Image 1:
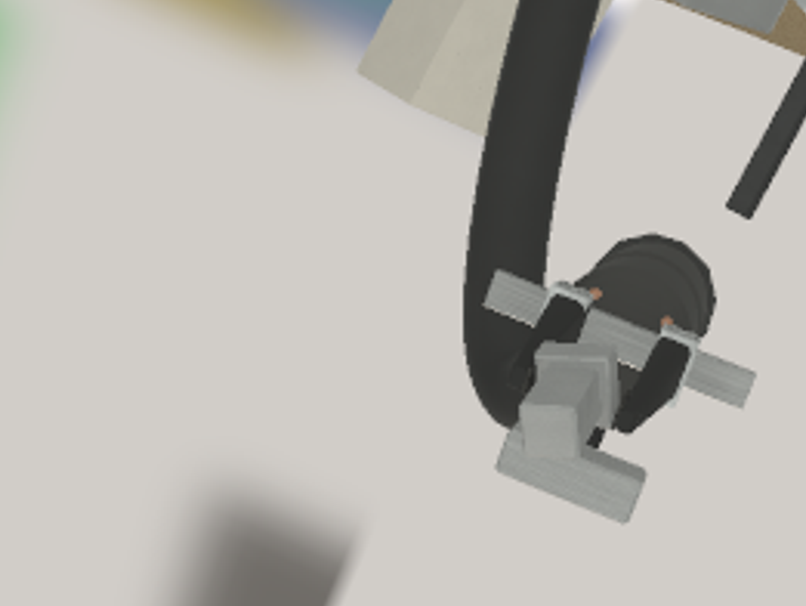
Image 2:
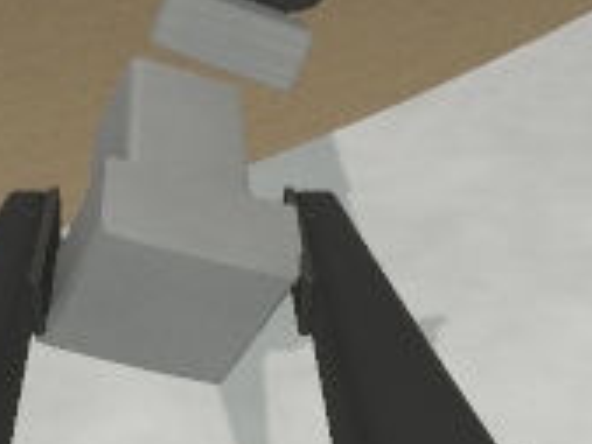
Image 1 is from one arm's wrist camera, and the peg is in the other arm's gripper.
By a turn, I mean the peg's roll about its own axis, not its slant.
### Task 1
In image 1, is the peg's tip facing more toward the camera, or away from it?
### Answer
Toward
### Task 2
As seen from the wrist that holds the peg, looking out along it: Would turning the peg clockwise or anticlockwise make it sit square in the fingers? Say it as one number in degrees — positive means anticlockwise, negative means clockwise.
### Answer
22
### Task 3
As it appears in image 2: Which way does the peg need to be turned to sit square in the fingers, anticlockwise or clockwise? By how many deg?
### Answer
Anticlockwise, 22 deg
